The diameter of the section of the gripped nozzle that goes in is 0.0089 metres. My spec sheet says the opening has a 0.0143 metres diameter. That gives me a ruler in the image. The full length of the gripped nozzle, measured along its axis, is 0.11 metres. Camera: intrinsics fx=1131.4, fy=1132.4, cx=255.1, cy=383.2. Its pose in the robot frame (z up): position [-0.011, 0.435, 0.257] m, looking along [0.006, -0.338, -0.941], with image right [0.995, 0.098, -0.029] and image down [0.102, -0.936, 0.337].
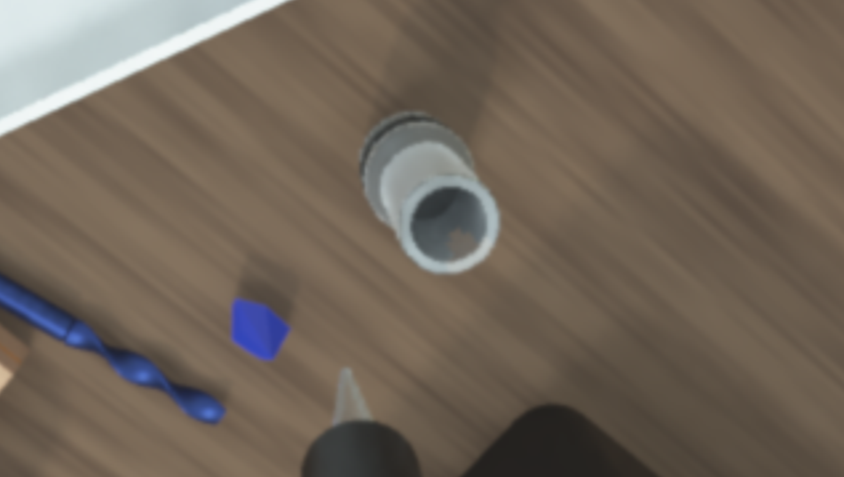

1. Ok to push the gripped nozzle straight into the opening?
Not yet. Shift the gripped nozzle 20.1 mm to the right and 18.2 mm toward the top of the picture. Then slide it straight in.

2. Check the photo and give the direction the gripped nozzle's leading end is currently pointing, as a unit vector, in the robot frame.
[0.00, 0.00, -1.00]

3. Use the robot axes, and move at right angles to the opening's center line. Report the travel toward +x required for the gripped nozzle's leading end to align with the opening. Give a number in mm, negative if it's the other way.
18.2

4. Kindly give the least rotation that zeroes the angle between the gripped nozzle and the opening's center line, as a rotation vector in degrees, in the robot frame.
[0, 0, 0]

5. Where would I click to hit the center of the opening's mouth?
(448, 224)

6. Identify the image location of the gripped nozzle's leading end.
(345, 373)

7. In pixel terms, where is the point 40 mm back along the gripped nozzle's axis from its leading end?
(359, 472)

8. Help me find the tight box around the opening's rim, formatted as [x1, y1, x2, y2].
[410, 186, 487, 262]

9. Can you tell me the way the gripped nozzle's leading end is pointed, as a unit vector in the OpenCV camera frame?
[0.03, -0.34, 0.94]

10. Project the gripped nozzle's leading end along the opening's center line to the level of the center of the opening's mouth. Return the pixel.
(338, 318)

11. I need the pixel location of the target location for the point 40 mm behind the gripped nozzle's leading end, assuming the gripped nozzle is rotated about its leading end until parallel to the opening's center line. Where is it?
(359, 472)

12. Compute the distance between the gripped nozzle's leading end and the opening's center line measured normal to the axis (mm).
27.1 mm
